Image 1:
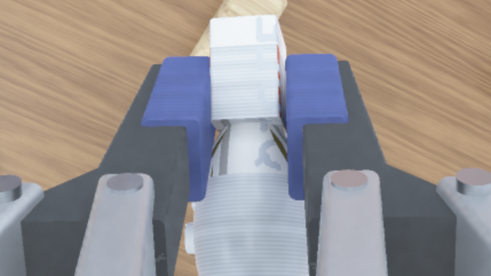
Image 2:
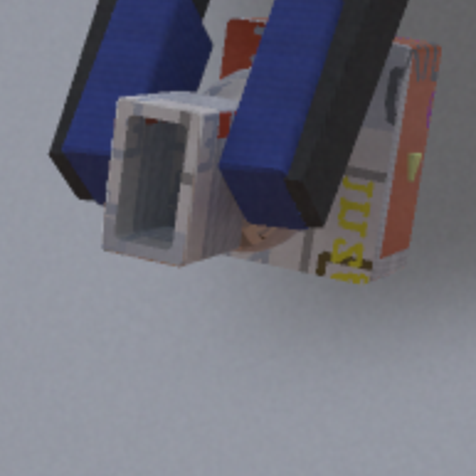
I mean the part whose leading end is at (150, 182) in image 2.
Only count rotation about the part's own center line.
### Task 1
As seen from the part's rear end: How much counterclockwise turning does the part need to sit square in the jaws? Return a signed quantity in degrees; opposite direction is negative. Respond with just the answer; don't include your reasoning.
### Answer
-5
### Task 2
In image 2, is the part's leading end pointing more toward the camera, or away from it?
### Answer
Toward
